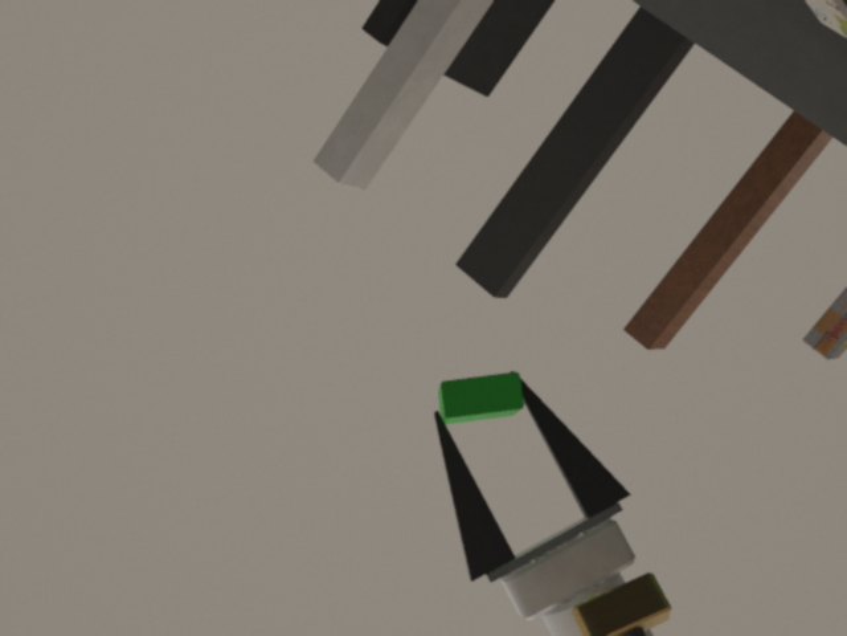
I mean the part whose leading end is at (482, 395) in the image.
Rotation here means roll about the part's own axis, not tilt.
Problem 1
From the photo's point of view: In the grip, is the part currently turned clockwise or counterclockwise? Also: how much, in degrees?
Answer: 20 deg clockwise

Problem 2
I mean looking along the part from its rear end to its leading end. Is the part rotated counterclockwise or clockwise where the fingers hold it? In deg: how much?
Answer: 20 deg counterclockwise

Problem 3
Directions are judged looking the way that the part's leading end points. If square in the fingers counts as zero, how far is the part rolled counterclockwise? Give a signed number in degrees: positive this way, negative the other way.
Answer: 20

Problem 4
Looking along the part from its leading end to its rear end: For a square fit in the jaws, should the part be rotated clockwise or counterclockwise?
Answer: Counterclockwise
